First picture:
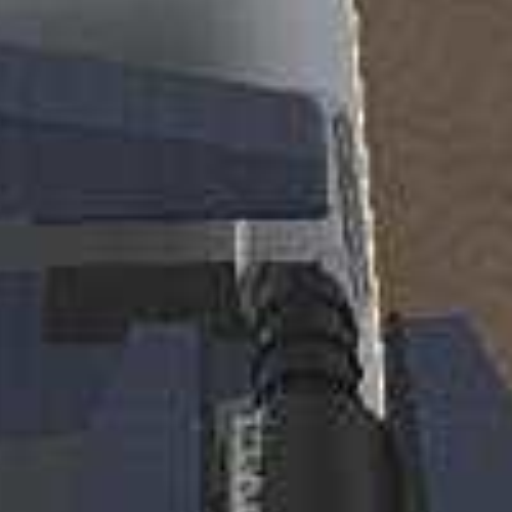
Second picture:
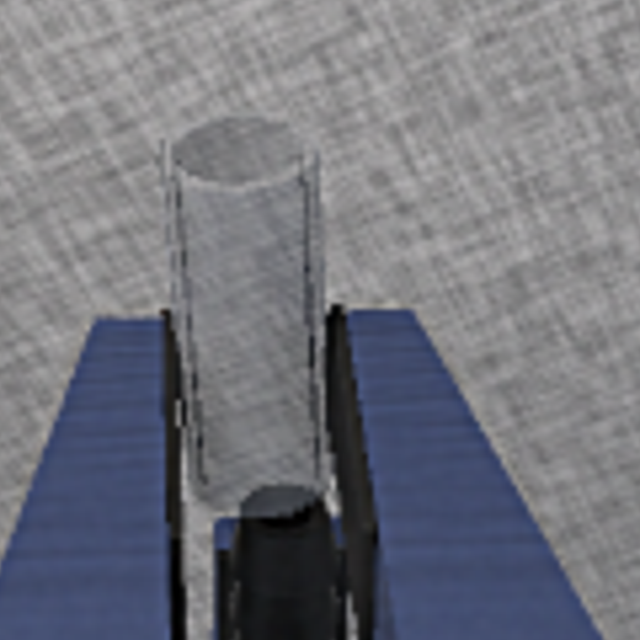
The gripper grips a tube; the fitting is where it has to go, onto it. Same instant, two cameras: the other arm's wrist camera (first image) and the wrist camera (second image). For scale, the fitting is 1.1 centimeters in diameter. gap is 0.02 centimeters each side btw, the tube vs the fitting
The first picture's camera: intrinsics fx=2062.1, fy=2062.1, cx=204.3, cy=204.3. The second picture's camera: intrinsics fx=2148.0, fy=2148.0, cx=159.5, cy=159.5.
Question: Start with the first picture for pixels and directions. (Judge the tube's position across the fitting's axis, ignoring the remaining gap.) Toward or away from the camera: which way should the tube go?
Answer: Toward the camera
